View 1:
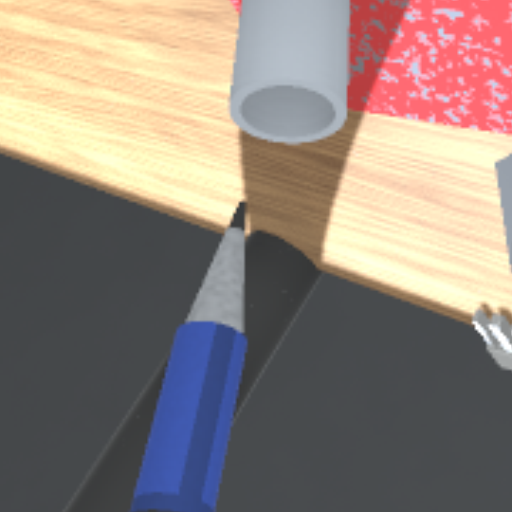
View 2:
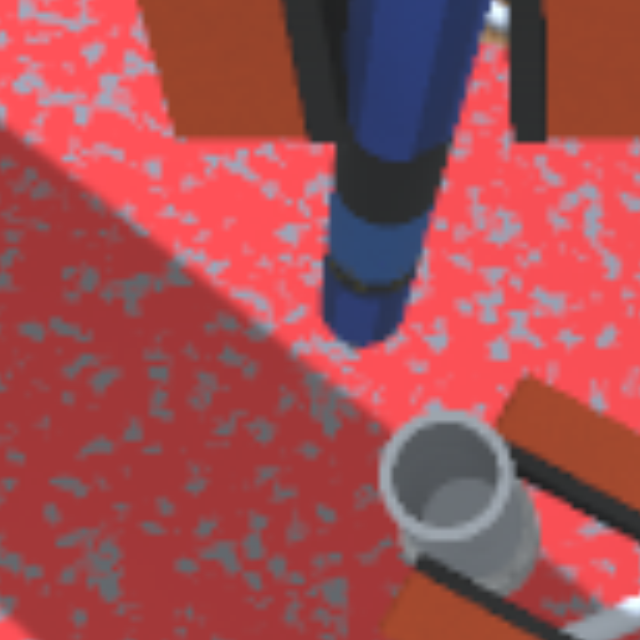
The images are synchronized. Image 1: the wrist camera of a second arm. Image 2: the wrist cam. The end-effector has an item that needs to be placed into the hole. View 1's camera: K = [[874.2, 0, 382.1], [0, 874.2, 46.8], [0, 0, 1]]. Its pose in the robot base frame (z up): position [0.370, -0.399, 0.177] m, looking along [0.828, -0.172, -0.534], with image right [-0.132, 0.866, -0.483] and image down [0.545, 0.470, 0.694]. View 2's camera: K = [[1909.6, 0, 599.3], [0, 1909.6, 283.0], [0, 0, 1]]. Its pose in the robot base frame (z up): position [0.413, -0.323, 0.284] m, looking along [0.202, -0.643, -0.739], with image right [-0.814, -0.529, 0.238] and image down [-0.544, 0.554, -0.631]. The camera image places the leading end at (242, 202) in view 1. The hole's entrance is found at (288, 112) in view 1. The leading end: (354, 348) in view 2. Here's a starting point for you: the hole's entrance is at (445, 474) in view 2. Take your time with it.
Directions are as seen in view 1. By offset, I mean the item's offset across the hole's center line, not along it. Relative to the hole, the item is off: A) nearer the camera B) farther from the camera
B
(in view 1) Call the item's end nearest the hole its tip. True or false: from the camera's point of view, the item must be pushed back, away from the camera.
False
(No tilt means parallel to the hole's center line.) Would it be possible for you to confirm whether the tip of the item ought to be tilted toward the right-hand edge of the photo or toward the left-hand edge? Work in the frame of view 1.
It ought to be tilted toward the left-hand edge.
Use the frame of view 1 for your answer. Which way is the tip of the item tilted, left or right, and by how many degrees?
Right, 6 degrees
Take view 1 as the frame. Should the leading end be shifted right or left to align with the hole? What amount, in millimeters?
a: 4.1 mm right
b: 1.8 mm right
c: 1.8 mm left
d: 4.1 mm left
a
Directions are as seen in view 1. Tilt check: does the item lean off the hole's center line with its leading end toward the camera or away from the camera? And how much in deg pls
Away, 7°
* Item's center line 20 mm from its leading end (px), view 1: (204, 370)
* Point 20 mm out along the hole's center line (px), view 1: (274, 295)
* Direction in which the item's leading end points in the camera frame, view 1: [0.08, -0.71, 0.71]
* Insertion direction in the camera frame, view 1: [0.00, -0.79, 0.61]
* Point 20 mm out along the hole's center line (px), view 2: (428, 438)
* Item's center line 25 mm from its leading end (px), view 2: (367, 279)
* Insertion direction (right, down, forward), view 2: [-0.01, 0.25, 0.97]
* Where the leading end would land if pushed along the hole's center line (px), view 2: (359, 357)
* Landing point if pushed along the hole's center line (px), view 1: (245, 171)
